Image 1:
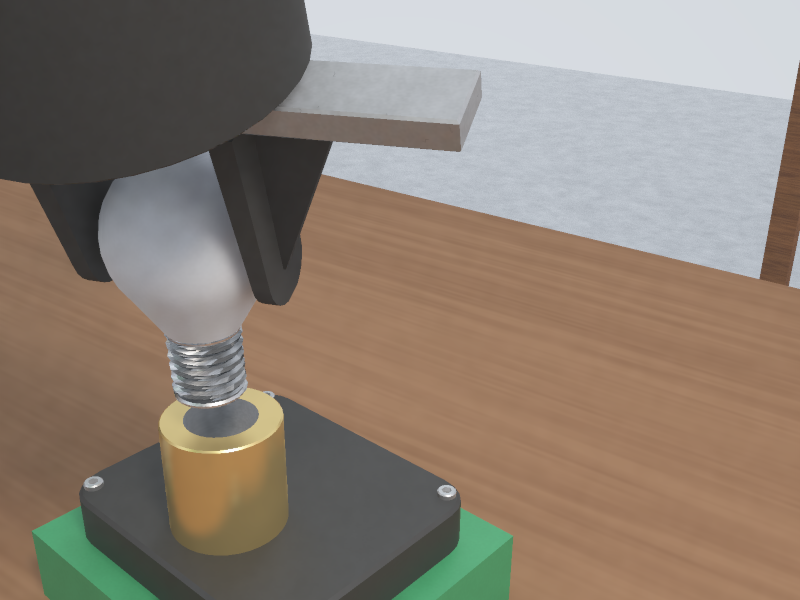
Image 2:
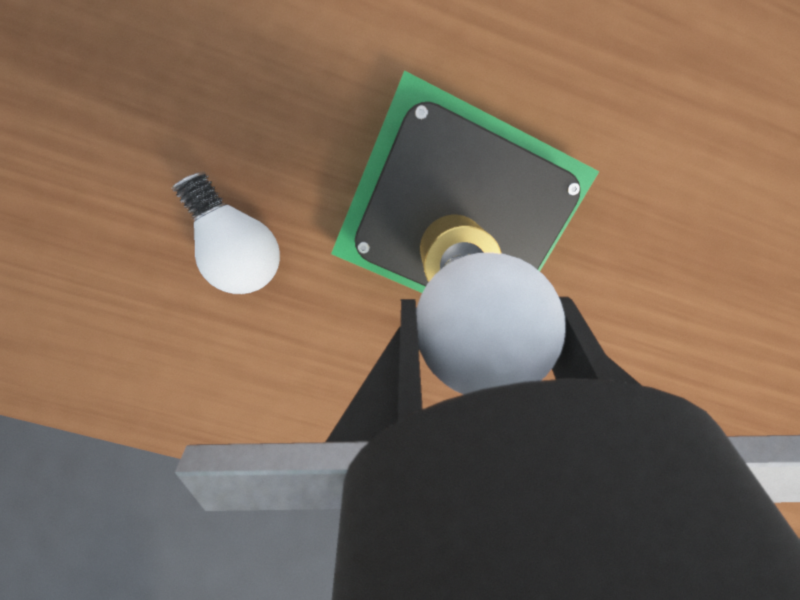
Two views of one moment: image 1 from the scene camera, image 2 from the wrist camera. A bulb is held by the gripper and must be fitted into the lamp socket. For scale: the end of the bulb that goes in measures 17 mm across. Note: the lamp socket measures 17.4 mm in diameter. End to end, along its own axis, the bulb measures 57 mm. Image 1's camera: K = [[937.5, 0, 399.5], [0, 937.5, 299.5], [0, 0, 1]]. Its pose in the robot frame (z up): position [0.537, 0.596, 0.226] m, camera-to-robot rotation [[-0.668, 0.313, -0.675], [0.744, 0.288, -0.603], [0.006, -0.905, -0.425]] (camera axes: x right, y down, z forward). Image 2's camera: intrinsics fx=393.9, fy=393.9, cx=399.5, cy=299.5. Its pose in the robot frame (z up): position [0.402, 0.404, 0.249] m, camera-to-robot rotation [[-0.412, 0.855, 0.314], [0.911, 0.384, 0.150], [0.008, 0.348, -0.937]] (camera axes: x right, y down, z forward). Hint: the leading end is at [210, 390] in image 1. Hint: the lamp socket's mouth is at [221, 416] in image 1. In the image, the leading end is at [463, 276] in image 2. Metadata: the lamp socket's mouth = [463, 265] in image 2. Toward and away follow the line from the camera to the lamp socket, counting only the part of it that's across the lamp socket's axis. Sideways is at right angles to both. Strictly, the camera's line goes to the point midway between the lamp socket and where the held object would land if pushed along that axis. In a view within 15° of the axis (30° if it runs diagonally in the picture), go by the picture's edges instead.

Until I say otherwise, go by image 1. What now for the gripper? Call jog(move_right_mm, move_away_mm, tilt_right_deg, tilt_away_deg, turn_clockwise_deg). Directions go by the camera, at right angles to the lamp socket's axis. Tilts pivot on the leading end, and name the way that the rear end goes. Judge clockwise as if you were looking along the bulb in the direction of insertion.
jog(1.8, 0.9, 1, 2, 0)
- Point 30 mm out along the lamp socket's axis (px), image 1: [210, 299]
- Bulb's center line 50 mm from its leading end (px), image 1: [185, 181]
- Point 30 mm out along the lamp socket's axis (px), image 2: [479, 292]
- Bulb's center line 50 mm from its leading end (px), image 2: [496, 346]
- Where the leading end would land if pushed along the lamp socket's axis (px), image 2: [460, 269]
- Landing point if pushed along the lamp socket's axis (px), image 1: [213, 419]
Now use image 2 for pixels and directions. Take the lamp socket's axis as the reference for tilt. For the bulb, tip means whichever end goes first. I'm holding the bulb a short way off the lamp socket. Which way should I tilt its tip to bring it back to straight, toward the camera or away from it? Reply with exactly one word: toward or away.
away
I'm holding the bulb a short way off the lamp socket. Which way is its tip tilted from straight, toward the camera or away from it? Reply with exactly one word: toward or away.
toward
